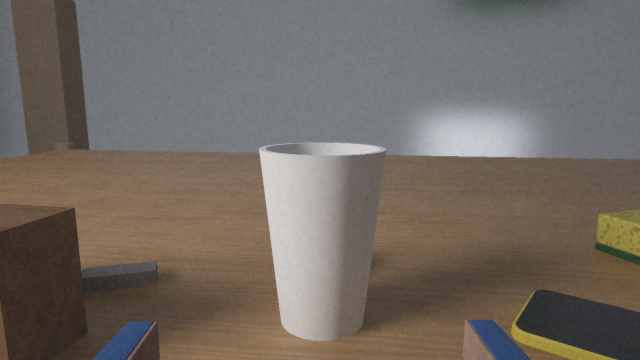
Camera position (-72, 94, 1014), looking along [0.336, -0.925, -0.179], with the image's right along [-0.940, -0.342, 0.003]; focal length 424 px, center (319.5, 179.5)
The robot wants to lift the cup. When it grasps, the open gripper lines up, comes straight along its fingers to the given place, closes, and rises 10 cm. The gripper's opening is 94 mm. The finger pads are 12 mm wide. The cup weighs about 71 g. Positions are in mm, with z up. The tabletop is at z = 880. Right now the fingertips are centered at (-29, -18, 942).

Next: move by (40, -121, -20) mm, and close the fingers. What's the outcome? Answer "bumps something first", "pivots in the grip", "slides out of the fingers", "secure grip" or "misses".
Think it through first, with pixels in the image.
Open fingertips: (245, 255) and (398, 254)
Their height above the table: 43 mm
Way in: clear.
The fingers overlap it by 30 mm from their tips.
Width at the pads: 60 mm
Once gripped, the pads press on it about 5° from head-on.
Weight: about 71 g
Center of mass: (322, 239)
The pads can hold that.
Answer: secure grip

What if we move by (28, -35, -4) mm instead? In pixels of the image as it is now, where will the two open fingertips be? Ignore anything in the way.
(162, 292) and (392, 291)

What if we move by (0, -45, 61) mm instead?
(230, 131) and (477, 131)
